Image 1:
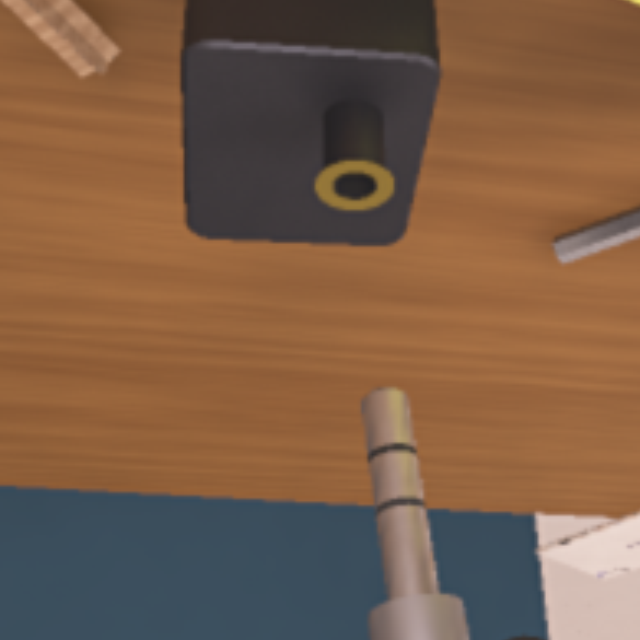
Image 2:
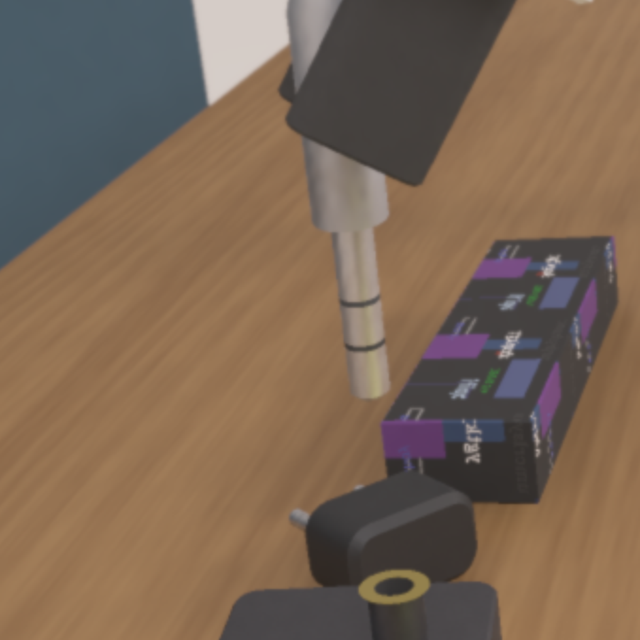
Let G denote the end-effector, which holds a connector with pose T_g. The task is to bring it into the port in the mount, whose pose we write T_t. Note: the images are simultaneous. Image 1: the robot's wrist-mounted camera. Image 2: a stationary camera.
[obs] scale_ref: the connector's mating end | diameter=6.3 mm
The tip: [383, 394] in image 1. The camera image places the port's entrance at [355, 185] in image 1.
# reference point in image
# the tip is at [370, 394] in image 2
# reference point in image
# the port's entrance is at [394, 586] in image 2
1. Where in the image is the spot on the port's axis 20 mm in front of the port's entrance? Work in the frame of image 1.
[358, 297]
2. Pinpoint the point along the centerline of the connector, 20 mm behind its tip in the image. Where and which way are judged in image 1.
[403, 534]
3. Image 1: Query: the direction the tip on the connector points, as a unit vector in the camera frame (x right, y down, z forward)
[-0.15, -0.82, 0.56]
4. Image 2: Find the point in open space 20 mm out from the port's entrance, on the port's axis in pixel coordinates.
[380, 478]
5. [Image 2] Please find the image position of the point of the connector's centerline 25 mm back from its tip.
[353, 248]
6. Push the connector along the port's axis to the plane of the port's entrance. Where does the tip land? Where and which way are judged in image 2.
[395, 595]
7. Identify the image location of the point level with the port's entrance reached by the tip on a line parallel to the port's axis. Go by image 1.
[375, 184]
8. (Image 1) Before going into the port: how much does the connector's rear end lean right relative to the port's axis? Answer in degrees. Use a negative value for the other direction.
+5
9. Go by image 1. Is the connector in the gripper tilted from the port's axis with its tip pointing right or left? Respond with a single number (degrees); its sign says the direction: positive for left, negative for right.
+5
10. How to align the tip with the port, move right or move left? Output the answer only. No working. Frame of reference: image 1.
Left
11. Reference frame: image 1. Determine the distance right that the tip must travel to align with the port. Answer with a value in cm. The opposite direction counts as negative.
-0.30
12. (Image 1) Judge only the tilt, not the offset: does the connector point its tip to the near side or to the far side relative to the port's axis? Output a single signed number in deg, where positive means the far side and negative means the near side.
+1
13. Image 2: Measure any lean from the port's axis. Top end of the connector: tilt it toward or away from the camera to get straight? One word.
away
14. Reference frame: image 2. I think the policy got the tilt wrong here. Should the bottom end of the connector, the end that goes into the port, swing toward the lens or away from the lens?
toward
